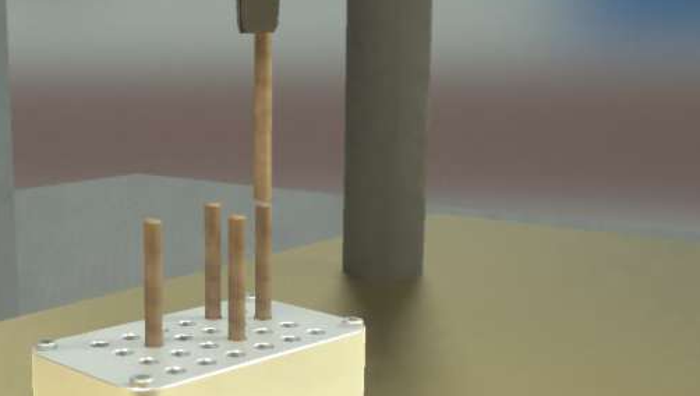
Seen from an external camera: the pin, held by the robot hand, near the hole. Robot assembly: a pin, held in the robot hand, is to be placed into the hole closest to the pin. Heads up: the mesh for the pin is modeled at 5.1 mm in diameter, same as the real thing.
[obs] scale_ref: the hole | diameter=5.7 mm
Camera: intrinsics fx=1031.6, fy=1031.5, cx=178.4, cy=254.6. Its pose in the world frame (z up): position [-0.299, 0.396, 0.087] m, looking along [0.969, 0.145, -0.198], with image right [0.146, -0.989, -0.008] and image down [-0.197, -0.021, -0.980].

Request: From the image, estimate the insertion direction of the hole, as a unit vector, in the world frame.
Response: [0.00, 0.00, -1.00]
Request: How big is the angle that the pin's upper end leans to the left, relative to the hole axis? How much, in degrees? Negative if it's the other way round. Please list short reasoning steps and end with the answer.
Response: Leading end at (262, 200)
30 mm back along its center line: (262, 97)
If it were straight, that would be at (263, 97)
The difference has a component of 0.5 px to the left
At about 3.49 px/mm, that's 0.5 / 3.49 = 0.1 mm
Its upper end leans asin(0.1 / 30) = 0° that way
So: 0
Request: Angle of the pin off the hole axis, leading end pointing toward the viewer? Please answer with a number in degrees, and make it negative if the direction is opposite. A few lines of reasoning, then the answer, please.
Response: If it were straight, the pin would be seen about 82° from end-on
It's seen about 82° from end-on
Its upper end leans 82 - 82 = 0°
So: 0
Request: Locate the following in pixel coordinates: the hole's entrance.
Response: (263, 331)
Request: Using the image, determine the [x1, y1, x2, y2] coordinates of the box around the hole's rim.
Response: [253, 328, 272, 333]
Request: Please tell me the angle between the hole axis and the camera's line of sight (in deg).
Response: 74°
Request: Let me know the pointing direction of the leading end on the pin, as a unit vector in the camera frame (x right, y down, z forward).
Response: [0.01, 0.98, 0.20]
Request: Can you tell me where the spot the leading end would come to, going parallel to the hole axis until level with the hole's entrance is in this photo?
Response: (261, 330)
